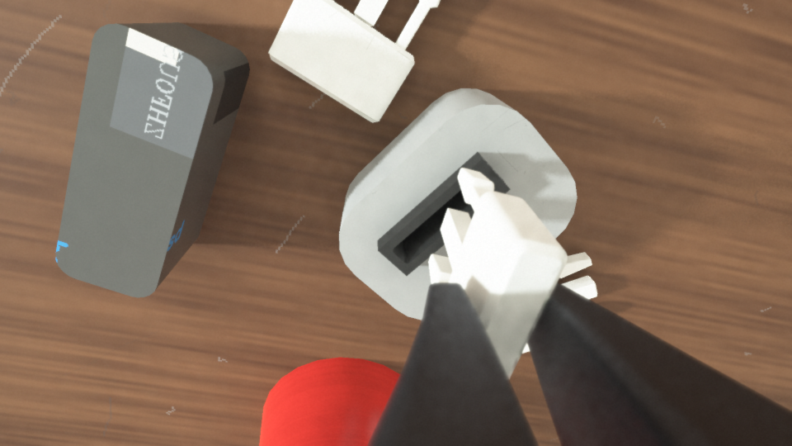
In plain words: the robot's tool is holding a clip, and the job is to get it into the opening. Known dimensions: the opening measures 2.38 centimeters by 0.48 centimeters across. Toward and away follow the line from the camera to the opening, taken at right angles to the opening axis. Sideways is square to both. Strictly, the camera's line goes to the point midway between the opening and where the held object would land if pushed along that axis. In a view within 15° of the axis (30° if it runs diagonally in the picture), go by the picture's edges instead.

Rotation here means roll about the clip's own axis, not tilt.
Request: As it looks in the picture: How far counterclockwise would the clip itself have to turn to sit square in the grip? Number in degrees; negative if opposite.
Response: +13
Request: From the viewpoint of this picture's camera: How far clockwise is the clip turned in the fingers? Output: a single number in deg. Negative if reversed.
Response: +13
